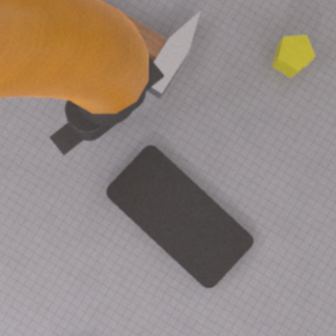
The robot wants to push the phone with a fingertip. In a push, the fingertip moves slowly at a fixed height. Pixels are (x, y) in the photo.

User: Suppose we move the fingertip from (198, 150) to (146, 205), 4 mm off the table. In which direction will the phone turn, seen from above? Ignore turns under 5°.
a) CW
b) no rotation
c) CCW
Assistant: c
